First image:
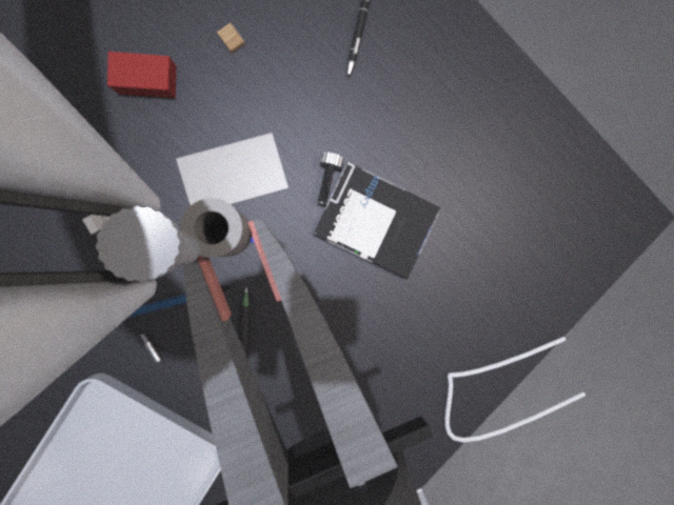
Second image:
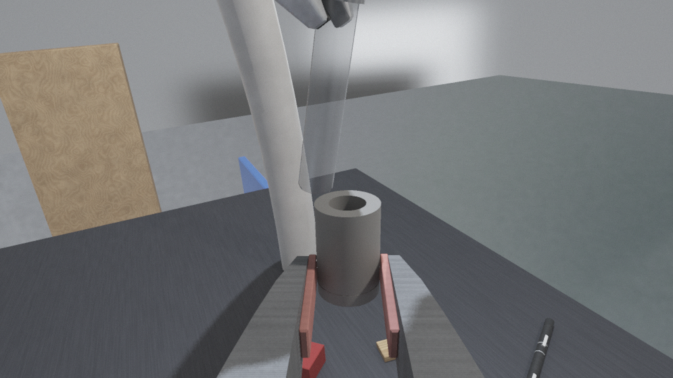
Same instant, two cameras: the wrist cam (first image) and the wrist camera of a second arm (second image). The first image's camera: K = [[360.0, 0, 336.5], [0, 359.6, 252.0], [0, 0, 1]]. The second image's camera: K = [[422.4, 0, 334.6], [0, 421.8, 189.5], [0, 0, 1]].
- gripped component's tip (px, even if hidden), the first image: (183, 249)
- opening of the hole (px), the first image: (211, 227)
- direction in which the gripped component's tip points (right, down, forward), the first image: [-0.28, 0.01, 0.96]
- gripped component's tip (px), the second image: (315, 187)
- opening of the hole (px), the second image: (347, 202)
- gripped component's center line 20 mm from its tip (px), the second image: (323, 121)
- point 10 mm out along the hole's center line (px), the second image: (347, 172)
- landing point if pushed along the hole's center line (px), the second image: (316, 209)
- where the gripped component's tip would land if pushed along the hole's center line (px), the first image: (189, 249)
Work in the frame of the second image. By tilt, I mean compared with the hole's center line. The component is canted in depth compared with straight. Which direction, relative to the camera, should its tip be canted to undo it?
Toward the camera
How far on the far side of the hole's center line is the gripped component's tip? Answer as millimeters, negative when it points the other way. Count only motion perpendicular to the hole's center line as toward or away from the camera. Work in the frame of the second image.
-4.3
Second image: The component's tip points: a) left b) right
a
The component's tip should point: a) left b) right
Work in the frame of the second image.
b
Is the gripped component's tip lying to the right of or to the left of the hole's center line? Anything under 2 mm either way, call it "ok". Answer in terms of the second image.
left
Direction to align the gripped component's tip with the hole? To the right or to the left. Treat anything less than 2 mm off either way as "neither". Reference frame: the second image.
right
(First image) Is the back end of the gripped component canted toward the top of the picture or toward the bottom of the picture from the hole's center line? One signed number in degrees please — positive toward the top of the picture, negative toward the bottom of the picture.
+0.4
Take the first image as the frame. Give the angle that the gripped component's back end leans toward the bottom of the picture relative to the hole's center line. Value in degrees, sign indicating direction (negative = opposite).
-0.4
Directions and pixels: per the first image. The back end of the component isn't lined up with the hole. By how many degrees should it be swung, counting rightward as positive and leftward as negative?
-9.4°
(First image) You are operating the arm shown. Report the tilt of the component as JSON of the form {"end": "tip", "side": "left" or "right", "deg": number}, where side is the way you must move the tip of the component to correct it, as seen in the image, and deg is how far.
{"end": "tip", "side": "right", "deg": 9.4}
